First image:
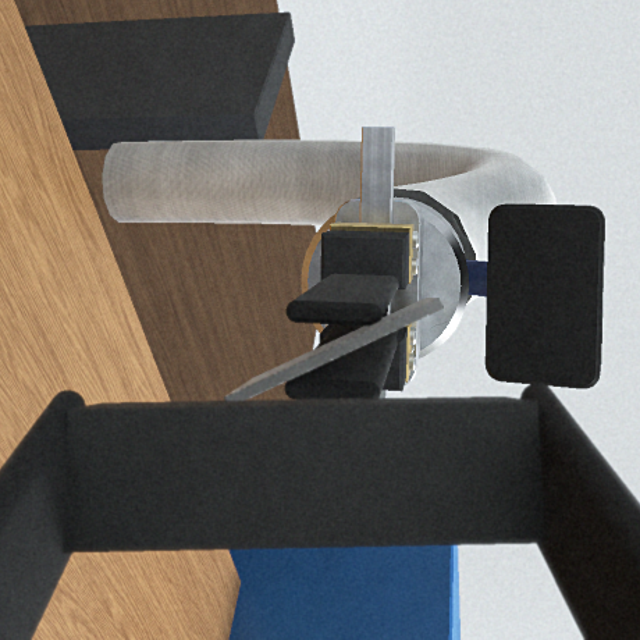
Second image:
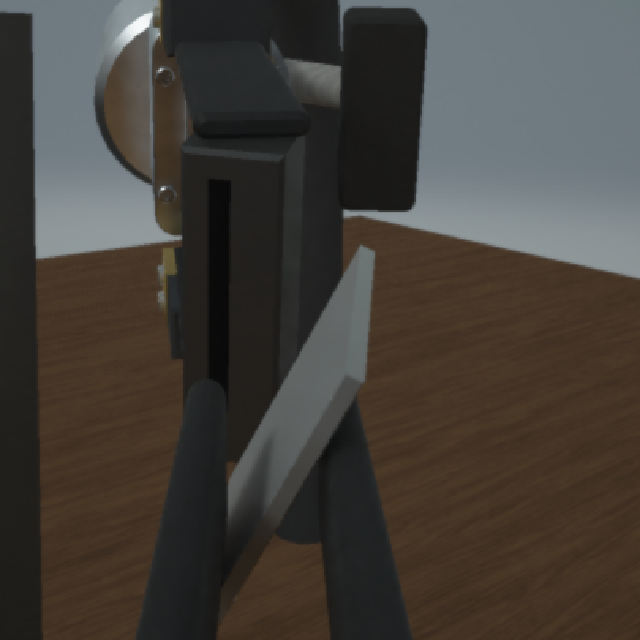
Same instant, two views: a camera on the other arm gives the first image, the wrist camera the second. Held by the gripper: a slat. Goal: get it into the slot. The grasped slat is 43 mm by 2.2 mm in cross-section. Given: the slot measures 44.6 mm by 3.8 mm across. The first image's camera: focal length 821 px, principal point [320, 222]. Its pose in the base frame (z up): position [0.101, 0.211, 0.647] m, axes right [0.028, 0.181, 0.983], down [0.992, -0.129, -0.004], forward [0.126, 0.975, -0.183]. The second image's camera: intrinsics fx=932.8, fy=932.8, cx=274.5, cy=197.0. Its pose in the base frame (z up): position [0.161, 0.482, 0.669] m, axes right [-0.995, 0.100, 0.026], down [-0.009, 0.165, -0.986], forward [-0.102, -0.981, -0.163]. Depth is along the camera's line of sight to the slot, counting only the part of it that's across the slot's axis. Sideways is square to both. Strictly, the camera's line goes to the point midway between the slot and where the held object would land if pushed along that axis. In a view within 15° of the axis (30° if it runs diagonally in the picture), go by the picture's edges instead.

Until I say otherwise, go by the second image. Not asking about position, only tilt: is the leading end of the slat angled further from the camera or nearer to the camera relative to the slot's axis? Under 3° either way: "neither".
Further
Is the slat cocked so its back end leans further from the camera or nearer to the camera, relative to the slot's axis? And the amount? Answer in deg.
Nearer, 6°
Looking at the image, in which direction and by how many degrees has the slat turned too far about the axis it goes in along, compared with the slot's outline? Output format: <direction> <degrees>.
clockwise 24
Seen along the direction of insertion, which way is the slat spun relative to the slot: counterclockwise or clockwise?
It's spun clockwise.
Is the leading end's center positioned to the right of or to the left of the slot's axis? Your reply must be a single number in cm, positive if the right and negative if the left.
+1.61
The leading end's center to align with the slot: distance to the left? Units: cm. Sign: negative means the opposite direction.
+1.61
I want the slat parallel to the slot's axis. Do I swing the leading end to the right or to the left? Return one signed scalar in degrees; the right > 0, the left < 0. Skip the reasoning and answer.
+2
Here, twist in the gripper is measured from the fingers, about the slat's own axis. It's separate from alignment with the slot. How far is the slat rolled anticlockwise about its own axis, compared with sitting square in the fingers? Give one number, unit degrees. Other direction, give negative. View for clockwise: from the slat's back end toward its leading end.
-26
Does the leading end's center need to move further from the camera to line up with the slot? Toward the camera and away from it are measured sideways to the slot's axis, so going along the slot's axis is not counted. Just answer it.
Yes
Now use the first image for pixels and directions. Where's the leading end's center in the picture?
[333, 352]
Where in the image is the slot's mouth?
[326, 471]
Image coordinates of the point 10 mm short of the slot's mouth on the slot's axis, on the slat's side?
[324, 463]
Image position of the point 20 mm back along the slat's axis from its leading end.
[337, 346]
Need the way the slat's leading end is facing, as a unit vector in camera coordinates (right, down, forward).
[-0.06, -0.10, -0.99]
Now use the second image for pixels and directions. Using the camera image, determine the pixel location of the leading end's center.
[299, 369]
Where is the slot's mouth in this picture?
[218, 301]
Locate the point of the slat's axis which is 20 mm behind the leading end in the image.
[282, 441]
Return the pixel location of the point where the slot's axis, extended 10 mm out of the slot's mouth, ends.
[202, 328]
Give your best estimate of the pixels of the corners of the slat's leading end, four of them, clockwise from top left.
[360, 244], [374, 251], [242, 483], [230, 477]
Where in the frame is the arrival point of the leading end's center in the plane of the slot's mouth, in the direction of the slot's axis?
[322, 302]
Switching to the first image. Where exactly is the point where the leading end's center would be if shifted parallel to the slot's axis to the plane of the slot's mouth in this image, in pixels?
[338, 350]
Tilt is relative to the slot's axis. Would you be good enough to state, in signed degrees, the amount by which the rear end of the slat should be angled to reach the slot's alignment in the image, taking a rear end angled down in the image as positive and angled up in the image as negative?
+4°
